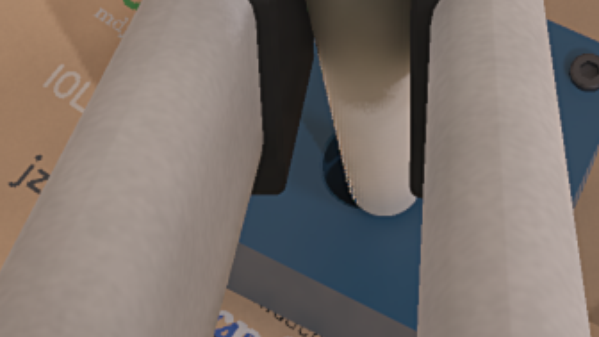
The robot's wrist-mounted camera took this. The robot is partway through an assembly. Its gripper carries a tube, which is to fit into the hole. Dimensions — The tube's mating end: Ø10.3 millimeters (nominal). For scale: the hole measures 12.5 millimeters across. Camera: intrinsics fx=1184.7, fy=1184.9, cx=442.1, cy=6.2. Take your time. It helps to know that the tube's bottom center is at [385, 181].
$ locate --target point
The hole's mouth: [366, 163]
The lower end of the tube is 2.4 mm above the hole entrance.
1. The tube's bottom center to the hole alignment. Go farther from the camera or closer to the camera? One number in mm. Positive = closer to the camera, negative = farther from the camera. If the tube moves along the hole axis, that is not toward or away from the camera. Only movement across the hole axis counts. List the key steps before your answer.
Bottom at [385, 181], hole at [366, 163]
Gap along the axis ≈ 2.4 mm
Pushed straight in, it lands at [386, 186]
Its miss has a component of 25.9 px closer to the camera
Scale that way ≈ 6.82 px/mm
Offset = 25.9 / 6.82 = 3.8 mm
So: -3.8
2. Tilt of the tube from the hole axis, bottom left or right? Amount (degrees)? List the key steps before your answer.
Bottom at [385, 181]
50 mm back along its center line: [367, 38]
If it were straight, that would be at [367, 38]
The difference has a component of 0.0 px left
At about 9.96 px/mm, that's 0.0 / 9.96 = 0.0 mm
Its back end leans asin(0.0 / 50) = 0° that way
So: 0°
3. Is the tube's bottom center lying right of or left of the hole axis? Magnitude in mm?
right, 2.3 mm
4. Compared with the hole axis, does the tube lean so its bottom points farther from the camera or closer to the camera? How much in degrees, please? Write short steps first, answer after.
Bottom at [385, 181]
50 mm back along its center line: [367, 38]
If it were straight, that would be at [367, 38]
The difference has a component of 0.0 px farther from the camera
At about 9.1 px/mm, that's 0.0 / 9.1 = 0.0 mm
Its back end leans asin(0.0 / 50) = 0° that way
So: 0°
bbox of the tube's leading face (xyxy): [352, 149, 418, 214]
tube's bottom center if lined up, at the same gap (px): [365, 158]
